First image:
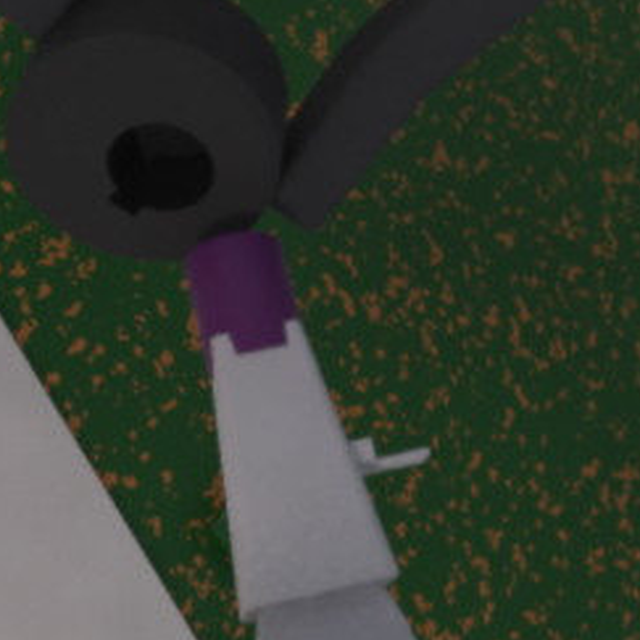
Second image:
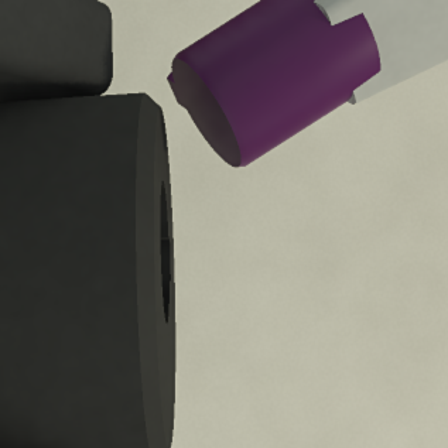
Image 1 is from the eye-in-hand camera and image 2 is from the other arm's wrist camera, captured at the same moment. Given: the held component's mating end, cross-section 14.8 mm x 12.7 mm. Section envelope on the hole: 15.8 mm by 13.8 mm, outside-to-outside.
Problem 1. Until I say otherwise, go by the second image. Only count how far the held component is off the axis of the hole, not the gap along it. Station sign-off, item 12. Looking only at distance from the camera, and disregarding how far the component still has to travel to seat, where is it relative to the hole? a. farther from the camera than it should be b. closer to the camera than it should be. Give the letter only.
a
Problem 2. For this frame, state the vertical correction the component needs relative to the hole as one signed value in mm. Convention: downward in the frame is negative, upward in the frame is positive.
-13.0 mm
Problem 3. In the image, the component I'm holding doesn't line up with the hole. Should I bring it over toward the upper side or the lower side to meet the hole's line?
lower
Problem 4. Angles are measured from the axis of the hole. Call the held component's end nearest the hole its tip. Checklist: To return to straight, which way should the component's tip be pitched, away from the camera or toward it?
The tip should be pitched 14.8° away from the camera.
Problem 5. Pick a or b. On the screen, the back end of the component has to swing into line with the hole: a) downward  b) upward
a
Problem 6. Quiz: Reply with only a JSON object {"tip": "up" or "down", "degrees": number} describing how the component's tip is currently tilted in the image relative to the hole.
{"tip": "down", "degrees": 29.4}
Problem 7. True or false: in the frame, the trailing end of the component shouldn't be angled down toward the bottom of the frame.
False
